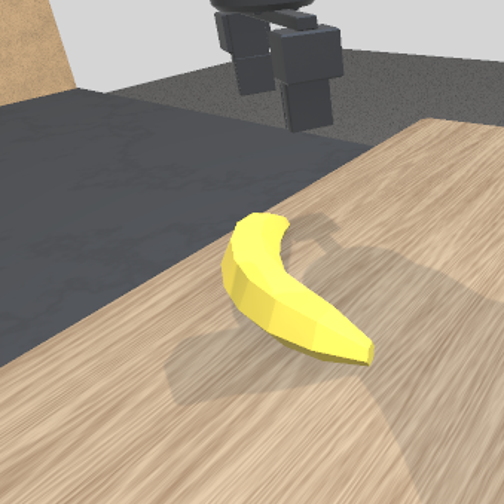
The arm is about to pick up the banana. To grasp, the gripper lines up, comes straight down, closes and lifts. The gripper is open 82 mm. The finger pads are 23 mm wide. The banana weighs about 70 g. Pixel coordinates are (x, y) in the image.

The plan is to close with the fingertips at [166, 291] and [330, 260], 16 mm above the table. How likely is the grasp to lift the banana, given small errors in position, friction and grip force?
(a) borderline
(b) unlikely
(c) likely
a
